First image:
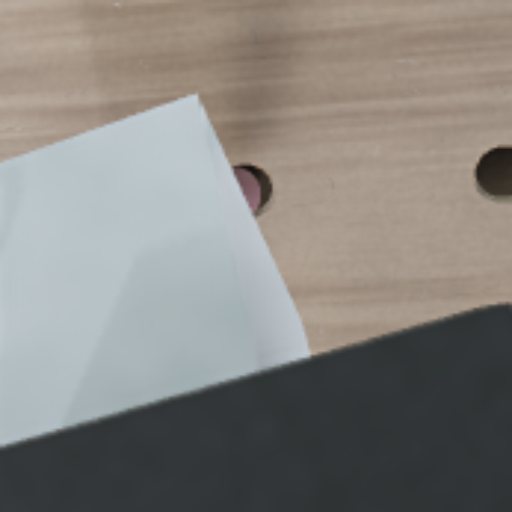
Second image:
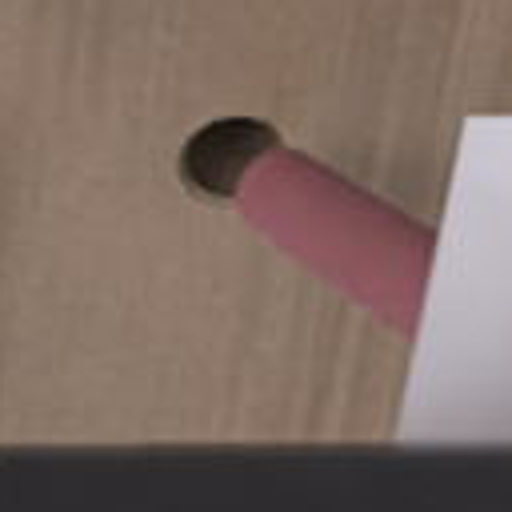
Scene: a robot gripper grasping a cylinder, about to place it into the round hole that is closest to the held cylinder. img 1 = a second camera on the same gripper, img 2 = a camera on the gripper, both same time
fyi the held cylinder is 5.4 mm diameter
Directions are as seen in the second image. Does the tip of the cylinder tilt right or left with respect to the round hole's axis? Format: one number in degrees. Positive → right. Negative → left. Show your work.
Tip at (280, 192)
10 mm back along its center line: (359, 244)
If it were straight, that would be at (300, 302)
The difference has a component of 67.9 px right
At about 18.78 px/mm, that's 67.9 / 18.78 = 3.6 mm
Its back end leans asin(3.6 / 10) = 21° that way, so its tip points left
Final answer: -21

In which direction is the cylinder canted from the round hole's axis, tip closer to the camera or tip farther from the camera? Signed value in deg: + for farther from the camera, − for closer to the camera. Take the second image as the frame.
15
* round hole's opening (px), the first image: (245, 190)
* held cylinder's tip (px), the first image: (236, 192)
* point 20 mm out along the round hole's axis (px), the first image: (259, 280)
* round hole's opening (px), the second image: (236, 162)
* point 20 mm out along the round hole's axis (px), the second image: (272, 387)
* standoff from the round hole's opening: 4.5 mm
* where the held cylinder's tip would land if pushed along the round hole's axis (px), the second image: (271, 148)
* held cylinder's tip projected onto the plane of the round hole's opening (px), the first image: (233, 175)
